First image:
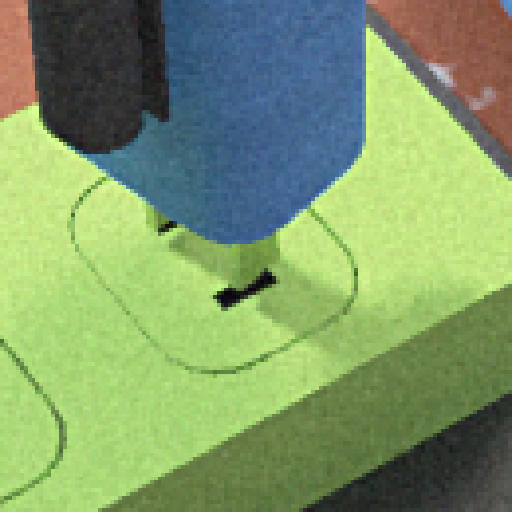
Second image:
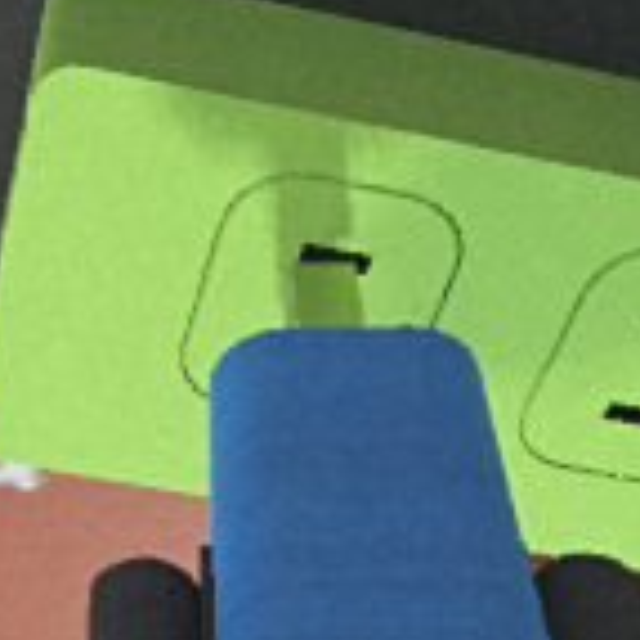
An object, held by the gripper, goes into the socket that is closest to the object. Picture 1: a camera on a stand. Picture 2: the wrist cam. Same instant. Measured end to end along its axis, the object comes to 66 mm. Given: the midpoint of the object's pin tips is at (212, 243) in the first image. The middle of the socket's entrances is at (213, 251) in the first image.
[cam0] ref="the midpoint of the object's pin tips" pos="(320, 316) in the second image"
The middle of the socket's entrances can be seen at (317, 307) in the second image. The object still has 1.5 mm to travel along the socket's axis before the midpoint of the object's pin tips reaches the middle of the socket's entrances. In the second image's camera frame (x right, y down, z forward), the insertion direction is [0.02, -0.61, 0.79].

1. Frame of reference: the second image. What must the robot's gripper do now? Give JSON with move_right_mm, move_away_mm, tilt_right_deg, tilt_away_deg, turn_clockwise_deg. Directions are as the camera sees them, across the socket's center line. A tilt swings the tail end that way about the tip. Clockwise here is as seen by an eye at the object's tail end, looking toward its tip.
{"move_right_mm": -0.2, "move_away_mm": 0.0, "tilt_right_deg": 0, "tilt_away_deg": -2, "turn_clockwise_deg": 14}
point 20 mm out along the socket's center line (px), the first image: (211, 135)
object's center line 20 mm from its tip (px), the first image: (205, 125)
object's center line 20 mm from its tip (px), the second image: (337, 454)
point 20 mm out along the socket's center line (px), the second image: (334, 439)
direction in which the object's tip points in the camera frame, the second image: [0.01, -0.63, 0.78]
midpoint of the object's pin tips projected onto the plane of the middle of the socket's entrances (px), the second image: (319, 307)
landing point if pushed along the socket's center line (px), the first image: (212, 252)
